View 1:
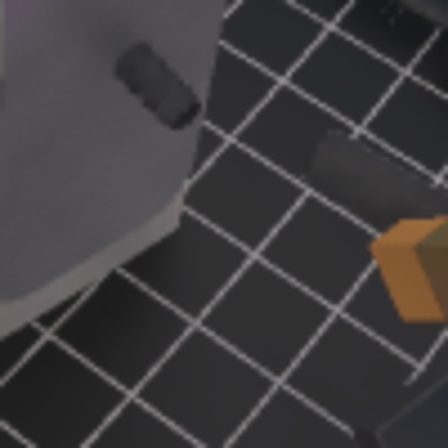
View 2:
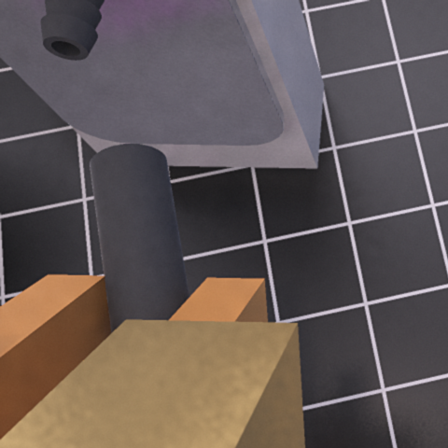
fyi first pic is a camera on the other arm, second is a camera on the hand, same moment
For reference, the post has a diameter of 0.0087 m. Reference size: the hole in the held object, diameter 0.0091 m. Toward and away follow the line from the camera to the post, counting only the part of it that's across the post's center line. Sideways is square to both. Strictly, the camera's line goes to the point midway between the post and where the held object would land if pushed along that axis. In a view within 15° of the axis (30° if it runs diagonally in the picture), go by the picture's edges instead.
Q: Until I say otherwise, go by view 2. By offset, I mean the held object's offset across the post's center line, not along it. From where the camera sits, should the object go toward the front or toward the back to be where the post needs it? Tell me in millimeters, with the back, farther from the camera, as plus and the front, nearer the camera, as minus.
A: +6.6 mm
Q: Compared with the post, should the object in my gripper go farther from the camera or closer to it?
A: It should go farther from the camera.
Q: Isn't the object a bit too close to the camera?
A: Yes
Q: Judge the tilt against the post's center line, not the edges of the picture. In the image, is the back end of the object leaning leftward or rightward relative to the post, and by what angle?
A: Rightward, 14°
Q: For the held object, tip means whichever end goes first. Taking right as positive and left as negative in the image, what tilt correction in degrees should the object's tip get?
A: 14°
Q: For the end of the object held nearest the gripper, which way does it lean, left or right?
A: right
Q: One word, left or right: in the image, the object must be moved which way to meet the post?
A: left
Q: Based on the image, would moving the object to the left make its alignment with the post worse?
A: No
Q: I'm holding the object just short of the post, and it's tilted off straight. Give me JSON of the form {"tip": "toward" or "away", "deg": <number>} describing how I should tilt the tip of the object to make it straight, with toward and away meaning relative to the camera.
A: {"tip": "toward", "deg": 9}
